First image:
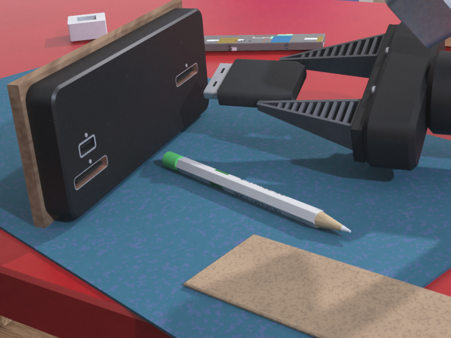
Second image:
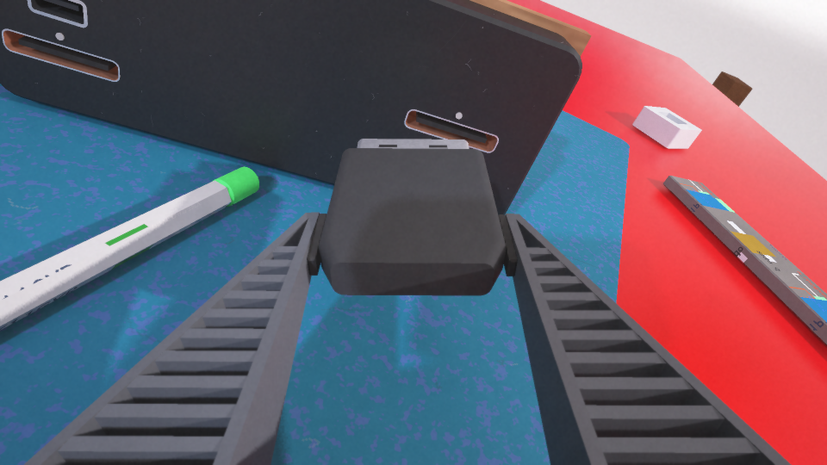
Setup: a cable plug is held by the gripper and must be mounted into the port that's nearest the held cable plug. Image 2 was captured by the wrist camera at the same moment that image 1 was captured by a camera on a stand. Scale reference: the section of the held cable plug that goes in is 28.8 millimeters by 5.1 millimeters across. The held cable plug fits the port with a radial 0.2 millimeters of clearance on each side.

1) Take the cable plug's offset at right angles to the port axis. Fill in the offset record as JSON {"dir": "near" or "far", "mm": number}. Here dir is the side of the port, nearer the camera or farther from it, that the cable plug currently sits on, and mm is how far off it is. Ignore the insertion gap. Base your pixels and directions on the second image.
{"dir": "near", "mm": 7.1}

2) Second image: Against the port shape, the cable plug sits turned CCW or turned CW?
CCW

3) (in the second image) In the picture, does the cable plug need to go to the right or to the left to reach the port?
It needs to go to the right.

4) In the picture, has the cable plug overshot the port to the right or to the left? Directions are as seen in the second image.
It has overshot to the left.
